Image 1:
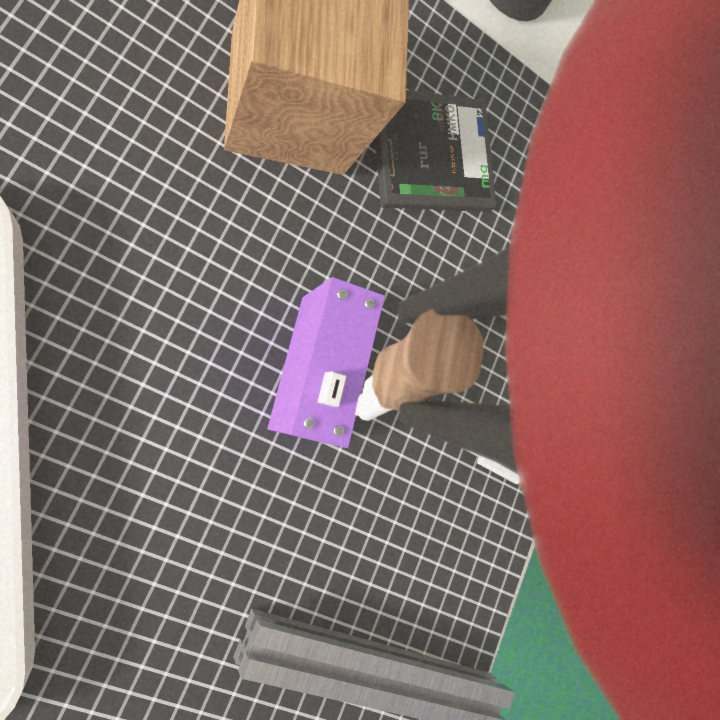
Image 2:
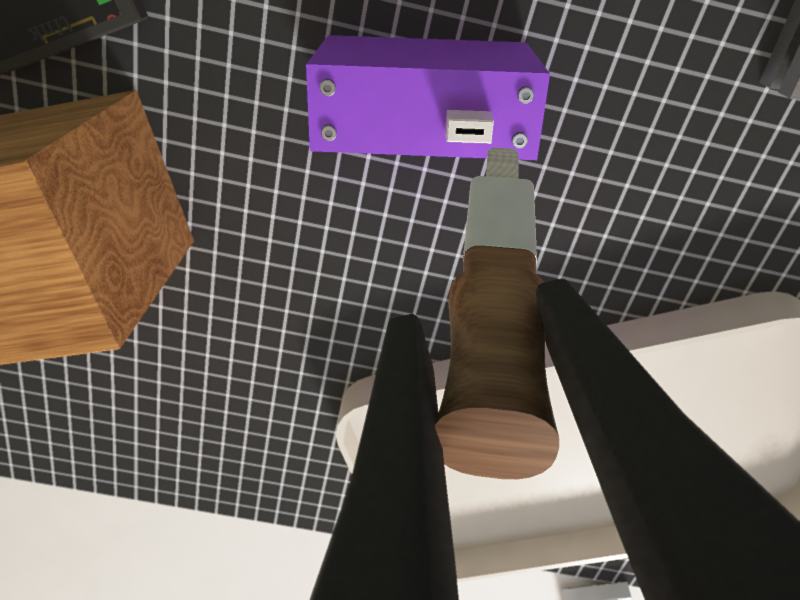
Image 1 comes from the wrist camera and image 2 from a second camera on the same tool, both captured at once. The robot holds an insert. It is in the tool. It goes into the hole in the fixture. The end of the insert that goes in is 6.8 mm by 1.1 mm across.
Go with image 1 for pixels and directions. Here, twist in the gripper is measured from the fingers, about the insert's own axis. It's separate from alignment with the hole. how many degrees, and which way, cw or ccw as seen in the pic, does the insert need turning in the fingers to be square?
15° ccw

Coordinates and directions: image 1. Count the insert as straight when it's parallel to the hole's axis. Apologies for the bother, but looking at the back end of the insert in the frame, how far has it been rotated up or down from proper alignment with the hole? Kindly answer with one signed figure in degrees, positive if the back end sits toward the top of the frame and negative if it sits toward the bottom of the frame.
+8°

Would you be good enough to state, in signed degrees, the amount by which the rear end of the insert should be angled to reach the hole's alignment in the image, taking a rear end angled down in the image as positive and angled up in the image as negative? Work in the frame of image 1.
+8°

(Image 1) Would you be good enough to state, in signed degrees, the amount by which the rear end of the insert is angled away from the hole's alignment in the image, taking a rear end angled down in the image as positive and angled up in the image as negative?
-8°

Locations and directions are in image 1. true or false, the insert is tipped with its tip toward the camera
false

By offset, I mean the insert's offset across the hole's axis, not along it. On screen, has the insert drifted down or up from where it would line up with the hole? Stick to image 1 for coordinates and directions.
Down

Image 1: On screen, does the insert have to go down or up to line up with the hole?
Up

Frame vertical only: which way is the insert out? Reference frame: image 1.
Toward the bottom
